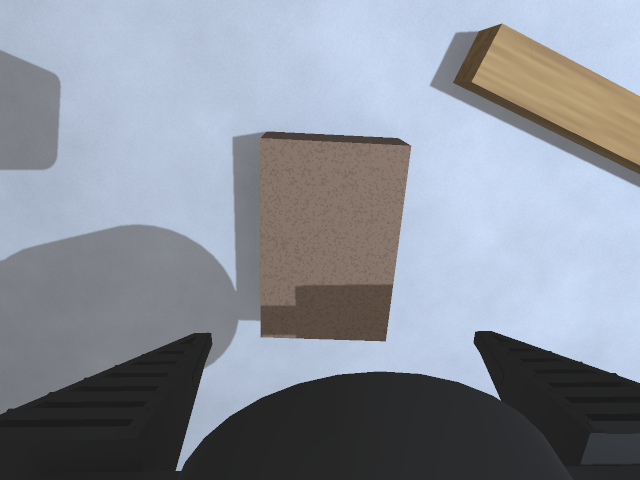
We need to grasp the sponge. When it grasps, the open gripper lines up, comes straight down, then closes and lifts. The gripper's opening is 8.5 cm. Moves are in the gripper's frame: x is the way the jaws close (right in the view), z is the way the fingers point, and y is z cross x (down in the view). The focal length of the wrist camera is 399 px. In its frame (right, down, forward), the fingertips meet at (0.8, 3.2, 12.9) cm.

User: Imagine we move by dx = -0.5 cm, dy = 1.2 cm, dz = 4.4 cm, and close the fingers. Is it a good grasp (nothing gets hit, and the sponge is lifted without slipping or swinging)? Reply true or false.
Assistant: false
